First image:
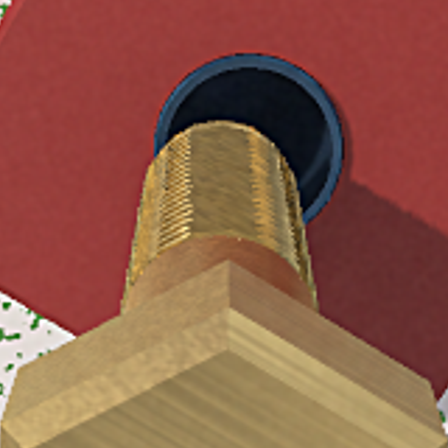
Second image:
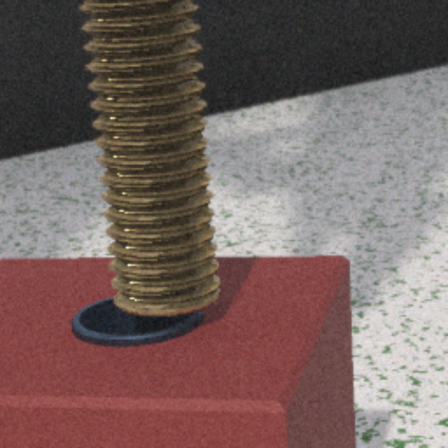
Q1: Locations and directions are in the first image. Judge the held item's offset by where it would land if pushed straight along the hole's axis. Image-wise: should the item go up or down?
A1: Up
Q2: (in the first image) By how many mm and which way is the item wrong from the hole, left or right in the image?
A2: 3.7 mm left
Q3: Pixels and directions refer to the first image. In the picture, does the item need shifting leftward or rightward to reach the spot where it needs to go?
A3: It needs shifting rightward.
